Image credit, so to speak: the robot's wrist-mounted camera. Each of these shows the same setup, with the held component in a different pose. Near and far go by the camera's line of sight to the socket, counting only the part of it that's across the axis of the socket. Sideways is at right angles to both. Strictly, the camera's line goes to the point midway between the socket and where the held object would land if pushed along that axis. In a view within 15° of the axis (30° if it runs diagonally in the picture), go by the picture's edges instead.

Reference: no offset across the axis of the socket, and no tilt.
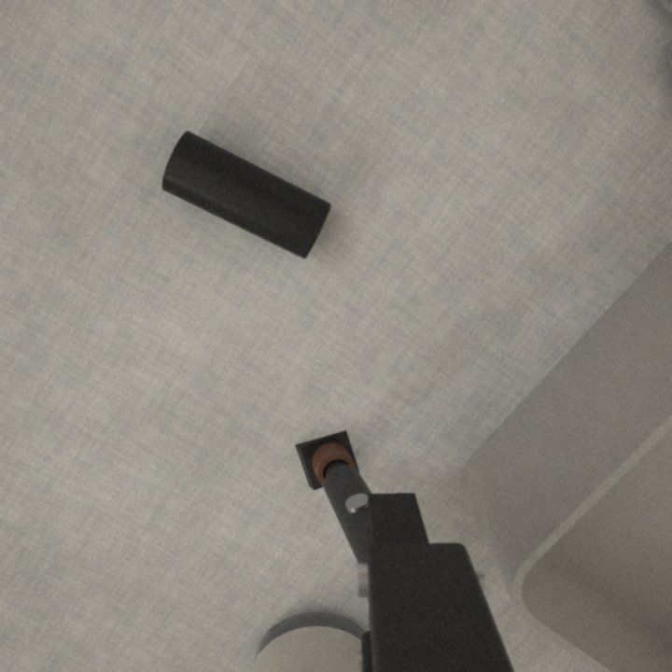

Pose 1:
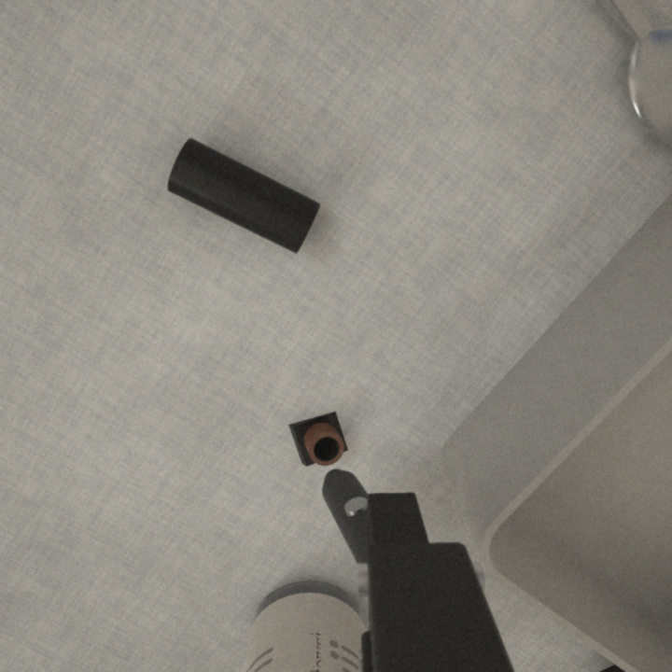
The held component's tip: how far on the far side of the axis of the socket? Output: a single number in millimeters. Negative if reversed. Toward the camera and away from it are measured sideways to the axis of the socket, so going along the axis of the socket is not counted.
1.5
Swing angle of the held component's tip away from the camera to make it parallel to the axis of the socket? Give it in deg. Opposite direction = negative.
-1.7
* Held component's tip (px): (335, 479)
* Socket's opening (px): (326, 449)

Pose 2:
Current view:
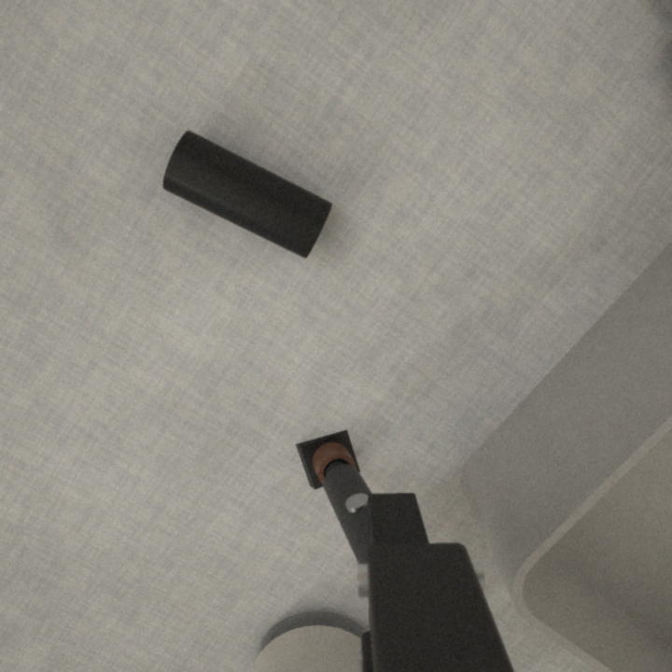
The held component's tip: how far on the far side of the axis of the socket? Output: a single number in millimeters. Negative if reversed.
-0.1
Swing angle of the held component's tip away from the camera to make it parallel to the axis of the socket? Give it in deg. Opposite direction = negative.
0.1
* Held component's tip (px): (336, 472)
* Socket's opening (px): (337, 472)

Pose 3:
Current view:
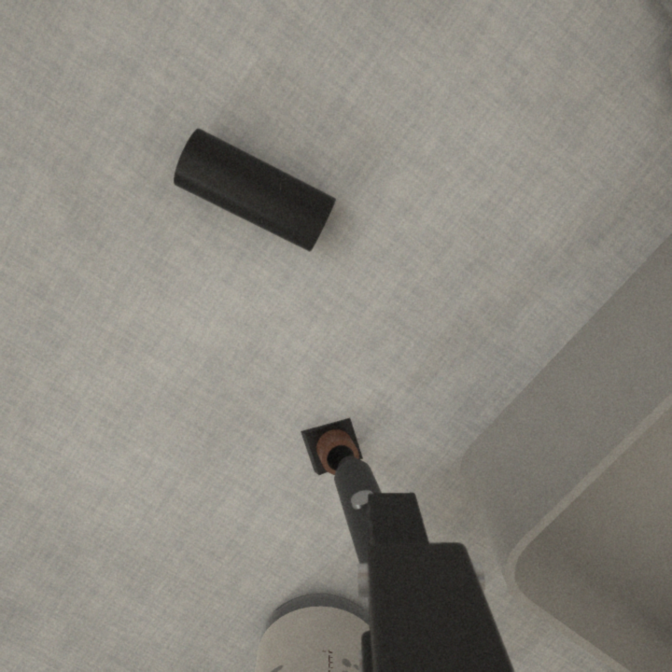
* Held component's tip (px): (349, 466)
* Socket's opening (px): (340, 458)

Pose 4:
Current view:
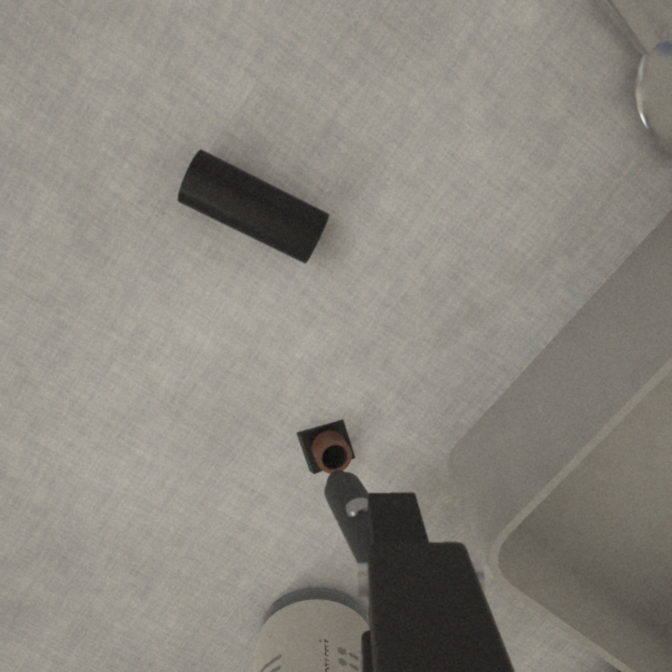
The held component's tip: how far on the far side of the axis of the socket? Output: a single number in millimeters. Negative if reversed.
-1.6
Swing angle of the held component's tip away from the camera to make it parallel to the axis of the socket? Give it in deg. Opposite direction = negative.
-2.7
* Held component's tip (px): (337, 480)
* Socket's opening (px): (334, 457)
